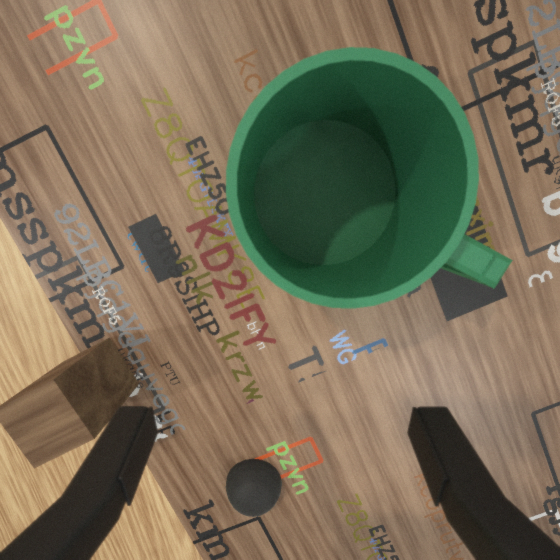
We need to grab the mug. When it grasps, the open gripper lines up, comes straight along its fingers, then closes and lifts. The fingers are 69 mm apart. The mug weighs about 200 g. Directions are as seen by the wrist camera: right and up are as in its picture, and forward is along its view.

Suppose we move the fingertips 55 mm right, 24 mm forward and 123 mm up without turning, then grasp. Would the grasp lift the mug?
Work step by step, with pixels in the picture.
Open fingertips: [342, 28] and [547, 27]
Their height above the table: 58 mm
Way in: clear.
Between the pads: nothing. They close 3 mm to the side of it.
Answer: No.

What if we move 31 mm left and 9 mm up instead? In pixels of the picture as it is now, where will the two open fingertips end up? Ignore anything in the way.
[41, 386] and [294, 386]

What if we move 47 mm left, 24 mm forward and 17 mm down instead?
[41, 442] and [245, 442]
